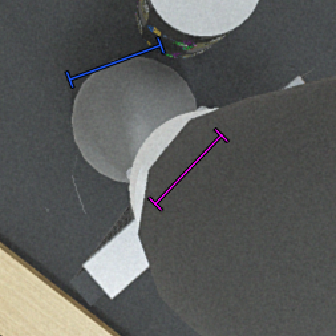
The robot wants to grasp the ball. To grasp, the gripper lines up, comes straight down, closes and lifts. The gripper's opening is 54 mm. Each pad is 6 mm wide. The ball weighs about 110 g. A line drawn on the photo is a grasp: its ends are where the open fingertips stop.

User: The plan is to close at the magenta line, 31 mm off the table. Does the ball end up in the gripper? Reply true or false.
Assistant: false
